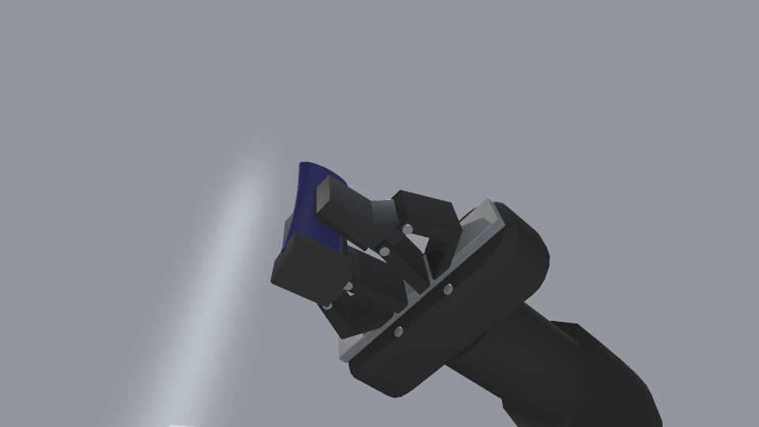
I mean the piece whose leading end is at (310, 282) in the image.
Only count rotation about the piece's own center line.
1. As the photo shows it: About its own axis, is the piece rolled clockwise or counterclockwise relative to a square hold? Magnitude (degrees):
counterclockwise, 9°
